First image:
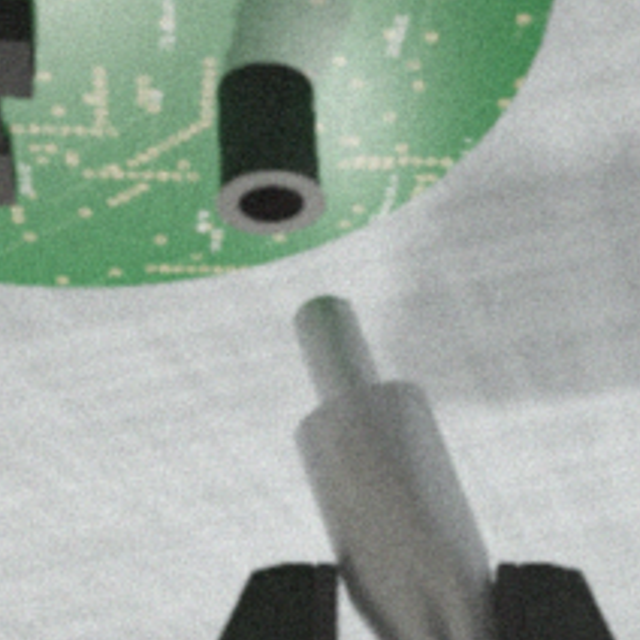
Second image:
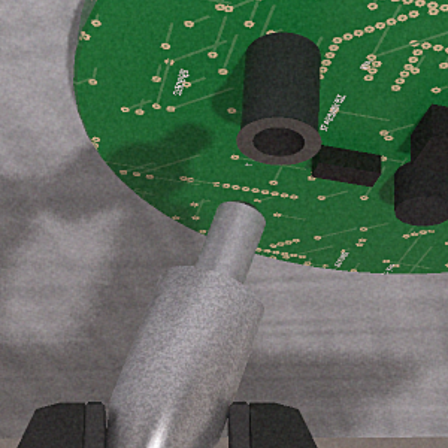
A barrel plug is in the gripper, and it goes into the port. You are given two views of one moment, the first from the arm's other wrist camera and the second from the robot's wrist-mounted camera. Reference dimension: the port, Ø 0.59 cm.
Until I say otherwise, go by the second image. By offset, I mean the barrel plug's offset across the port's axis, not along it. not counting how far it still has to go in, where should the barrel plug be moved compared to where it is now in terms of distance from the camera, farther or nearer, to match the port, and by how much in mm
farther, 1.4 mm
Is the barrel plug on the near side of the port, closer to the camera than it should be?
Yes
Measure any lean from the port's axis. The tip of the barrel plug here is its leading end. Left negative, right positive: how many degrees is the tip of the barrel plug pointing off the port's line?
14.6°
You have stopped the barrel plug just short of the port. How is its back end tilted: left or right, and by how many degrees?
Left, 14.6°
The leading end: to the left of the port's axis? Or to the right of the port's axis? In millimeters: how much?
Left, 3.4 mm
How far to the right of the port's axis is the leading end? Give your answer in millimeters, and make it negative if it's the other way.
-3.4
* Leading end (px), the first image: [318, 307]
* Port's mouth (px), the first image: [271, 204]
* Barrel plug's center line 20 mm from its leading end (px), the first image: [396, 515]
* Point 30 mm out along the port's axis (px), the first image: [287, 525]
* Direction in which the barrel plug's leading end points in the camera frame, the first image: [-0.33, -0.85, 0.40]
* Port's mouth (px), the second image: [278, 141]
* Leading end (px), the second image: [243, 210]
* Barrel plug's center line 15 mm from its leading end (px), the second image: [199, 329]
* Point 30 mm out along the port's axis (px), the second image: [266, 389]
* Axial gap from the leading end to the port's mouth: 10.0 mm
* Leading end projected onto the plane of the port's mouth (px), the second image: [248, 133]
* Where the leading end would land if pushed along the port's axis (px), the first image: [312, 209]
